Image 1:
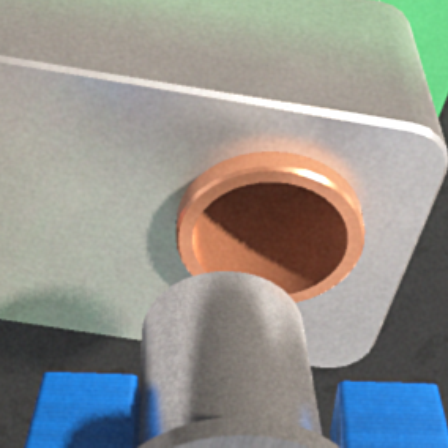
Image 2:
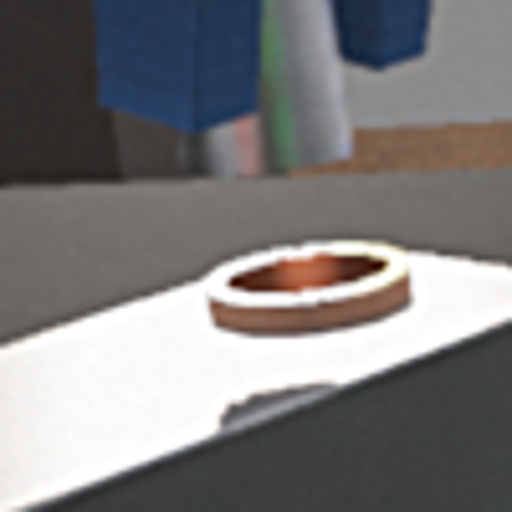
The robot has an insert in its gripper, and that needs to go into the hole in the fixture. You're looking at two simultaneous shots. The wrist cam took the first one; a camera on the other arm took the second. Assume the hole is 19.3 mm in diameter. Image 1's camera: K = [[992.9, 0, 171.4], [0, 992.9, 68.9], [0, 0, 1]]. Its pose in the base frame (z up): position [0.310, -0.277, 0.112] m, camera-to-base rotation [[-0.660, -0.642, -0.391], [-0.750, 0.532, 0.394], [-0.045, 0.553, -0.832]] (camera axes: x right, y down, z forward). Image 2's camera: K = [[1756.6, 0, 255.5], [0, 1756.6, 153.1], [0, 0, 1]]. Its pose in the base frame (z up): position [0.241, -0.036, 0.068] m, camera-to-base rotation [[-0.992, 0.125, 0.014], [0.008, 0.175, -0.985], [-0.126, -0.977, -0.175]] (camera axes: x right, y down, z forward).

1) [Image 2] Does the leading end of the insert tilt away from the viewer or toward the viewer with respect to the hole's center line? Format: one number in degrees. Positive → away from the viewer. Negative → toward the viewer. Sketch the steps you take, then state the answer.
If it were straight, the insert would be seen about 80° from end-on
It's seen about 85° from end-on
Its back end leans 85 - 80 = 5° away from the viewer, so its leading end points toward the viewer
So: -5
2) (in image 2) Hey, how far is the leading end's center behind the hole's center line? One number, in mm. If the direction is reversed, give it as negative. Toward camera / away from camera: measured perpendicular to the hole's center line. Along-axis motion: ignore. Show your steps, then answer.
Image 2: leading end at (268, 164), hole at (307, 272)
Image 1: leading end at (222, 333), hole at (269, 241)
Let g be the gap along the axis, d the offset away from image 2's camera, and s the offset to the right in image 2
s ≈ -2.7 mm
In image 2 it looks 12.0 mm out along the axis: 0.97 g + 0.24 d = 12.0
In image 1 it looks -5.9 mm across the axis (right is positive): 0.81 d + 0.59 s = -5.9
Solving: g = 13.7 mm, d = -5.3 mm
So: -5.3
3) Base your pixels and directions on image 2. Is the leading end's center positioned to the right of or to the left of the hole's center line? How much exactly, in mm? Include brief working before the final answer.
Leading end at (268, 164), hole at (307, 272)
Gap along the axis ≈ 13.7 mm
Pushed straight in, it lands at (284, 287)
Its miss has a component of 24.7 px to the left
Scale that way ≈ 9.11 px/mm
Offset = 24.7 / 9.11 = 2.7 mm
So: 2.7 mm left
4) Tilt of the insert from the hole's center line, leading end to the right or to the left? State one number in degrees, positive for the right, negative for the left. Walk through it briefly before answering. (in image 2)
Leading end at (268, 164)
10 mm back along its center line: (254, 72)
If it were straight, that would be at (256, 72)
The difference has a component of 2.0 px to the left
At about 9.42 px/mm, that's 2.0 / 9.42 = 0.2 mm
Its back end leans asin(0.2 / 10) = 1° that way, so its leading end points to the right
So: 1
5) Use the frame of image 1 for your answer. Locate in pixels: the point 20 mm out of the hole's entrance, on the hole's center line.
(276, 371)
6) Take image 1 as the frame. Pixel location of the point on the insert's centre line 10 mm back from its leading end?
(227, 402)
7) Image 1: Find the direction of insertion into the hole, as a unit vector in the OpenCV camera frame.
[0.04, -0.55, 0.83]
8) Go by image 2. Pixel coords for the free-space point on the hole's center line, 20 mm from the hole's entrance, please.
(284, 96)
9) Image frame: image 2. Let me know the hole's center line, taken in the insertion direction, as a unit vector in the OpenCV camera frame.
[0.13, 0.98, 0.17]
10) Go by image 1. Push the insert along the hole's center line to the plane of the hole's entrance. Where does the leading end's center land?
(222, 248)
